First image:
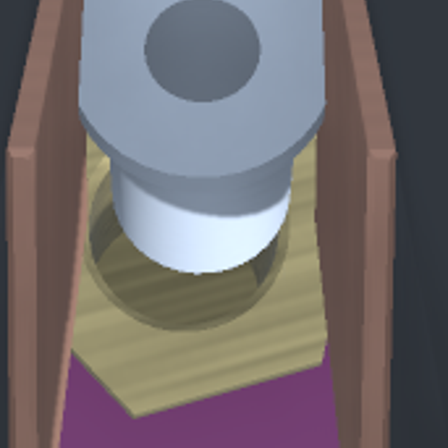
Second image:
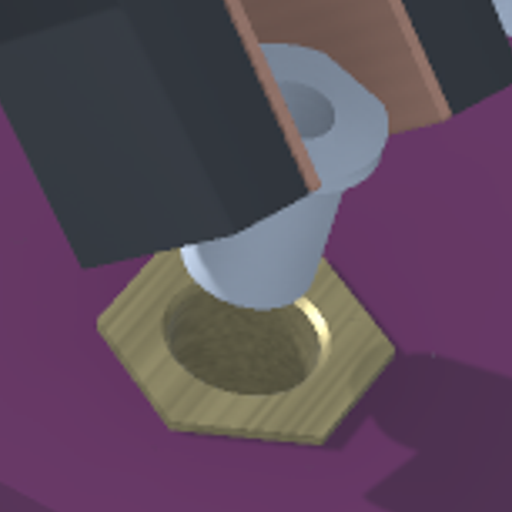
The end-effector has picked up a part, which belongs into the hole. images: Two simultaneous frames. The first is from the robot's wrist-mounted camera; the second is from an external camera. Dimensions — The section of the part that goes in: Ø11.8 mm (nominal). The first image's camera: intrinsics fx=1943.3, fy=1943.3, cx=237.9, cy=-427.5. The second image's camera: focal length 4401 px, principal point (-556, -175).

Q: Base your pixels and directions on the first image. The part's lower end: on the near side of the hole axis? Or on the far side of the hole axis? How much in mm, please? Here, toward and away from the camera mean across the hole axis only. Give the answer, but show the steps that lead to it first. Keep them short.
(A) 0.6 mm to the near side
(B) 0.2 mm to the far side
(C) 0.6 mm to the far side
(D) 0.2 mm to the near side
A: The first image: tip at (201, 185), hole at (184, 223)
The second image: tip at (247, 258), hole at (245, 334)
Let g be the gap along the axis, d the offset away from the first image's camera, and s the offset to the right in the first image
s ≈ 0.8 mm
In the first image it looks 2.5 mm out along the axis: 0.33 g + 0.94 d - 0.01 s = 2.5
In the second image it looks 6.5 mm out along the axis: 0.7 g - 0.51 d - 0.5 s = 6.5
Solving: g = 9.4 mm, d = -0.6 mm
Answer: A

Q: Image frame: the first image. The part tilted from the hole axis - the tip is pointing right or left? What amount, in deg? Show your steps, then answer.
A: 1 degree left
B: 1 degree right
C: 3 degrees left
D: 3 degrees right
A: Tip at (201, 185)
10 mm back along its center line: (201, 116)
If it were straight, that would be at (209, 127)
The difference has a component of 9.6 px left
At about 16.04 px/mm, that's 9.6 / 16.04 = 0.6 mm
Its back end leans asin(0.6 / 10) = 3° that way, so its tip points right
Answer: D

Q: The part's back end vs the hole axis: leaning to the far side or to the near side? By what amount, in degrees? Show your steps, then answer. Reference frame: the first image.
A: If it were straight, the part would be seen about 20° from end-on
It's seen about 24° from end-on
Its back end leans 24 - 20 = 4° to the far side, so its tip points to the near side
Answer: 4 degrees to the far side

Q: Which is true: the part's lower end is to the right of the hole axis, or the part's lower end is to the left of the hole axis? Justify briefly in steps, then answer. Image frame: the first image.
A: Tip at (201, 185), hole at (184, 223)
Gap along the axis ≈ 9.4 mm
Pushed straight in, it lands at (194, 233)
Its miss has a component of 11.0 px right
Scale that way ≈ 14.23 px/mm
Offset = 11.0 / 14.23 = 0.8 mm
Answer: right
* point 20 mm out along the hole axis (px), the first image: (199, 112)
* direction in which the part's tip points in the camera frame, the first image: [-0.02, 0.67, 0.74]
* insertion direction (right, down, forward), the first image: [-0.07, 0.61, 0.79]
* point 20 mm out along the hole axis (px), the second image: (275, 174)
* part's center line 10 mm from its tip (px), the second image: (272, 180)
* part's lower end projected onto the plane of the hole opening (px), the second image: (234, 332)

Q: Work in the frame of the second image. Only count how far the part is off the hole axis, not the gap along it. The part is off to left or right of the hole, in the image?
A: Left

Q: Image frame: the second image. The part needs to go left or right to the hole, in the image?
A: Right

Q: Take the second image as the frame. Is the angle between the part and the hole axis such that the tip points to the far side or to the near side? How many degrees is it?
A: 0 degrees
